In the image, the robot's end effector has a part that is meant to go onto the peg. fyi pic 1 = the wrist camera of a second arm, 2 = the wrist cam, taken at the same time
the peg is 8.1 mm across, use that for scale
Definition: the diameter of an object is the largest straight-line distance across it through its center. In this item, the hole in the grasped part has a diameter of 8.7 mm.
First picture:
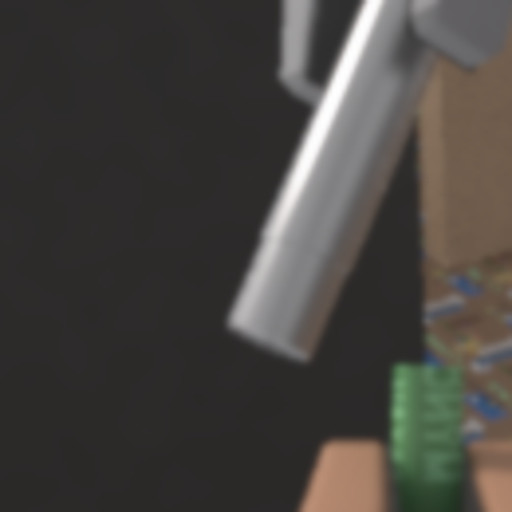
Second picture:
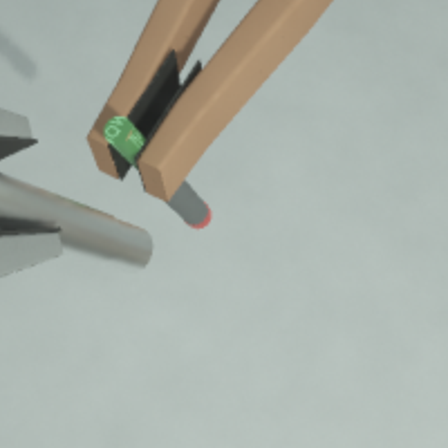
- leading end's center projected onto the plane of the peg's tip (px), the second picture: x=137, y=252
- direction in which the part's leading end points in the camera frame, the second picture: [0.50, 0.26, 0.83]
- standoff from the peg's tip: 2 mm

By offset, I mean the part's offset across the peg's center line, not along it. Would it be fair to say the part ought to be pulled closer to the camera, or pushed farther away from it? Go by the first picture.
pulled

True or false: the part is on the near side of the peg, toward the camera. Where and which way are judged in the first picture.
False
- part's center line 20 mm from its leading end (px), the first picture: x=324, y=212
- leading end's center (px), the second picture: x=135, y=250
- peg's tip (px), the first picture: x=429, y=366
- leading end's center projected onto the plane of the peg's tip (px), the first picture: x=267, y=362
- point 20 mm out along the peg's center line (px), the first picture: x=431, y=194
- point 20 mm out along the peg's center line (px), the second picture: x=94, y=105

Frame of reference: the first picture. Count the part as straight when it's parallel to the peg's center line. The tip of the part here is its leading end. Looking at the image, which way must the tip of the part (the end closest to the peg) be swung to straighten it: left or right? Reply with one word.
right

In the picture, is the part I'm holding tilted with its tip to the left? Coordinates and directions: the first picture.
Yes
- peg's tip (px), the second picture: x=117, y=130
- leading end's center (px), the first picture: x=267, y=344
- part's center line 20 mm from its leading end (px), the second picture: x=82, y=232

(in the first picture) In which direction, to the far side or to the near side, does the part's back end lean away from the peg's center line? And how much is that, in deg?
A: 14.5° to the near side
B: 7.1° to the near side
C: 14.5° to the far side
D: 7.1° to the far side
D

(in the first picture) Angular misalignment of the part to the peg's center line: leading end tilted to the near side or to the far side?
near side

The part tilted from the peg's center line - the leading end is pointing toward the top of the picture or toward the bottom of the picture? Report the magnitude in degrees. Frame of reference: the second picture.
3.4° down

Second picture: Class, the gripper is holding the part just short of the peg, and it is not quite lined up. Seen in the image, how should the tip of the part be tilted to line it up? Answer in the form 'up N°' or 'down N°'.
up 3.4°
